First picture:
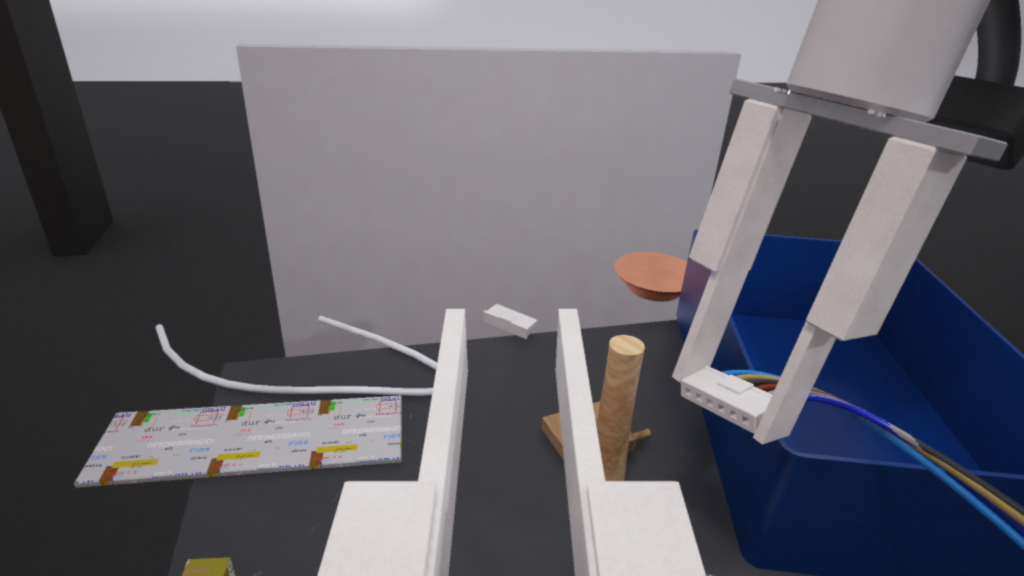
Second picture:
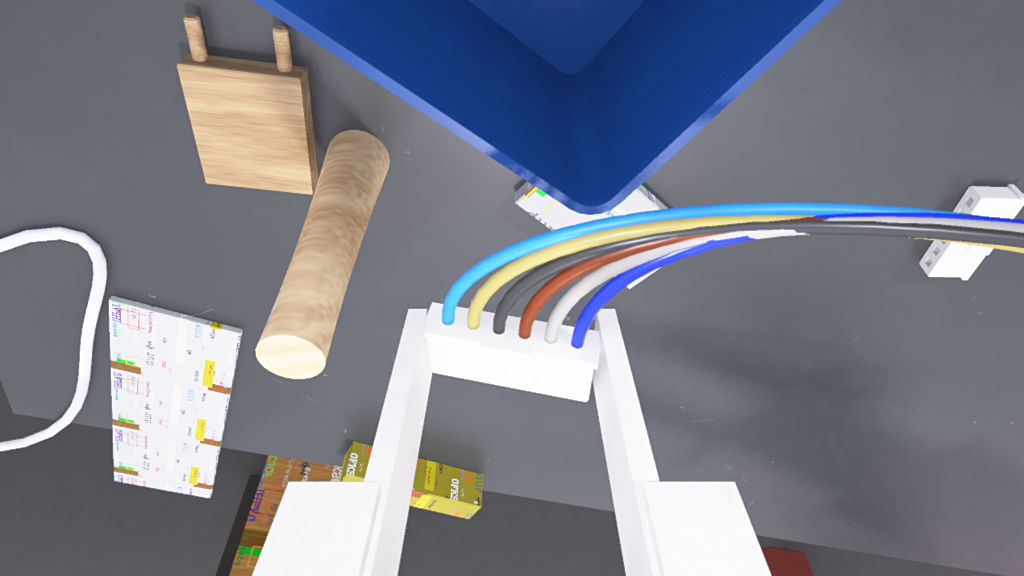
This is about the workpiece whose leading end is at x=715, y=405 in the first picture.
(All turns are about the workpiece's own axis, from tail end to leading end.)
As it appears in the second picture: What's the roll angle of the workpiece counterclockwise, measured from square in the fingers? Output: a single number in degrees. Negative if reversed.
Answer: -12.7
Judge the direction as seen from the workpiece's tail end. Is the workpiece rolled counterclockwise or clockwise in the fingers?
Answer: clockwise
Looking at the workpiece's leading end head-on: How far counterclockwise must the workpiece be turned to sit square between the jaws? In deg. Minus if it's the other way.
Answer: -12.7
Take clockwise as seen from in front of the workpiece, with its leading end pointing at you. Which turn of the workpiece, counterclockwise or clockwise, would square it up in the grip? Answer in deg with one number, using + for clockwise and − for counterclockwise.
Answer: 12.7
